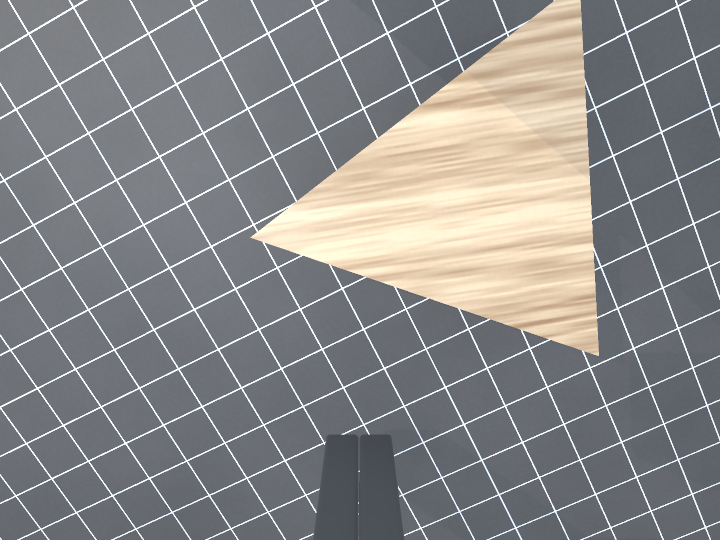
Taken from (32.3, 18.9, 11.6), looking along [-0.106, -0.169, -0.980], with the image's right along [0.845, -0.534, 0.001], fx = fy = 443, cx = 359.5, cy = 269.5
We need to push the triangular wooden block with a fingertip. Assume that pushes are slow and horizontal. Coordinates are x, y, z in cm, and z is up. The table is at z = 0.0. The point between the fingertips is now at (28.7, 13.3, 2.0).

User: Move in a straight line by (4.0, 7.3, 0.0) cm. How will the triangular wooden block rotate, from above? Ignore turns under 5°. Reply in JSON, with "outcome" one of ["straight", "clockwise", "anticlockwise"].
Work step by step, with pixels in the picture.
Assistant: The push goes from (358, 461) to (333, 97).
In the picture, it goes mostly up.
The center of mass is at (457, 198). Projected to the push's height, it's at (462, 199).
The push's line passes left of the center of mass.
Pushing up, left of the center of mass, turns it clockwise.
Answer: {"outcome": "clockwise"}
